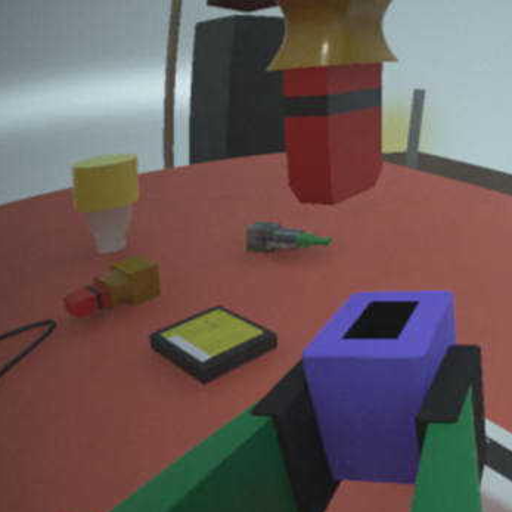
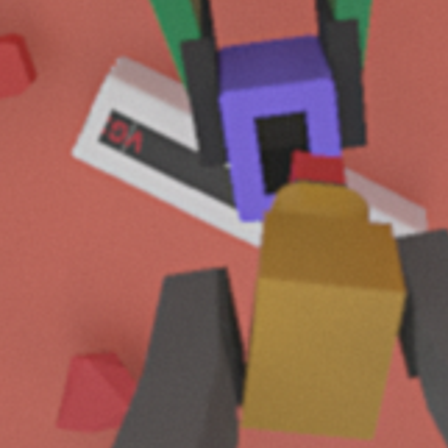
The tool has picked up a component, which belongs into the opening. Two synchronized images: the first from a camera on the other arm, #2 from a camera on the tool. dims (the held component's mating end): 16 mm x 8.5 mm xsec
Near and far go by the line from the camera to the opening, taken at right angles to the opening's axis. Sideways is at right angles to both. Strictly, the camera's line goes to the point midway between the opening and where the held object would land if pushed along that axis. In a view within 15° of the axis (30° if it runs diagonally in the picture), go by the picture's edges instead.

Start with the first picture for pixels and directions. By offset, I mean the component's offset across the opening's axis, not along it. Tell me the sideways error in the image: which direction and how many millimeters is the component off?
Left, 5 mm
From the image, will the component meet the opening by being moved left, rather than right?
No
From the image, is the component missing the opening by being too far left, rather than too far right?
Yes
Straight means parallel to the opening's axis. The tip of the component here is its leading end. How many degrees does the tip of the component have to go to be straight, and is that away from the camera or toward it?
4°, toward the camera
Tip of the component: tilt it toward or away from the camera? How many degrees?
Toward, 4°
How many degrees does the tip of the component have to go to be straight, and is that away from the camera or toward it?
4°, toward the camera
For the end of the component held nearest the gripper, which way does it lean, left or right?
right
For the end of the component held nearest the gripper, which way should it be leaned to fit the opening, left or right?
left
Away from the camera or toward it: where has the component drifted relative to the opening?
Toward it
